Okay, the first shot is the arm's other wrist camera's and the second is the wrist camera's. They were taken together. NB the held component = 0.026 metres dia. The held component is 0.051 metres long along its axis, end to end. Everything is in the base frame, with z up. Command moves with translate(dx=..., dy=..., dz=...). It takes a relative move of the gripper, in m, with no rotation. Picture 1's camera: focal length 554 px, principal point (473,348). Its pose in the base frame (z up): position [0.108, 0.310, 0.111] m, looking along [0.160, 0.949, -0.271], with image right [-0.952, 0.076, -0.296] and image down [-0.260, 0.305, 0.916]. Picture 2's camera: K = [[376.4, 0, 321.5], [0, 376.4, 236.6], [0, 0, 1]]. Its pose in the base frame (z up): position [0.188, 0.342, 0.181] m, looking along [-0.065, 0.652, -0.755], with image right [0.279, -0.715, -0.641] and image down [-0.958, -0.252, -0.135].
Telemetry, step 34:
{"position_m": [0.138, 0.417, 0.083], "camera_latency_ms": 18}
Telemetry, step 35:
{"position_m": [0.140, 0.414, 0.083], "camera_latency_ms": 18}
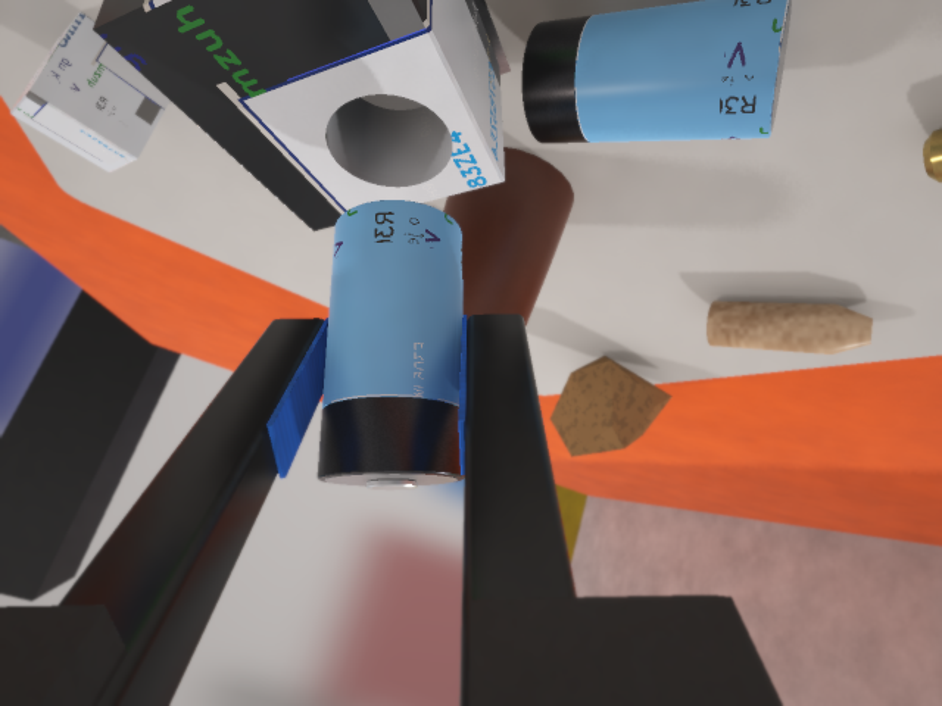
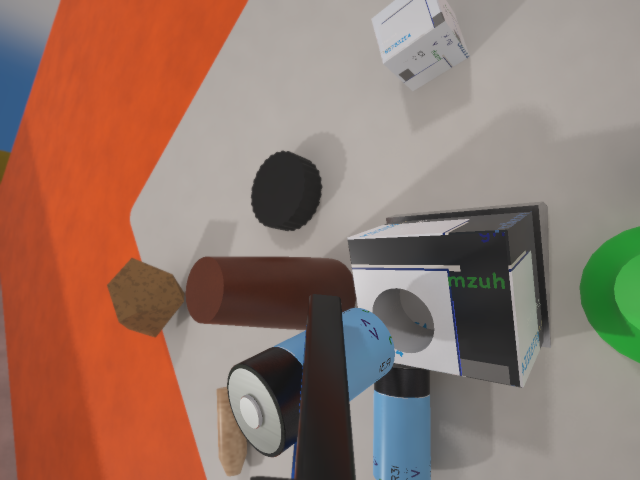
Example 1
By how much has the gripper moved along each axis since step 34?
[0.002, -0.003, 0.000]

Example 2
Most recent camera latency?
18 ms

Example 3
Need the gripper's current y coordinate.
0.414
